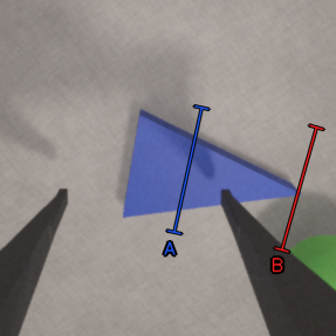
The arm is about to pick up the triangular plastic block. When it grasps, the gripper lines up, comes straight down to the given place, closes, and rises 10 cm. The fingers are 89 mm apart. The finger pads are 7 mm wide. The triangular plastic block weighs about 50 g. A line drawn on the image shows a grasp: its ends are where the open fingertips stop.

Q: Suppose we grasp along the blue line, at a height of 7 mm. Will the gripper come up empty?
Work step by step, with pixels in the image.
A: Open fingertips: [174, 232] and [201, 107]
Way in: clear.
The fingers overlap it by 8 mm from their tips.
Width at the pads: 48 mm
Once gripped, the pads press on it about 20° from head-on.
Weight: about 50 g
Center of mass: [186, 171], 1 mm horizontally from the middle of where it's gripped
The pads can hold that.
Answer: No
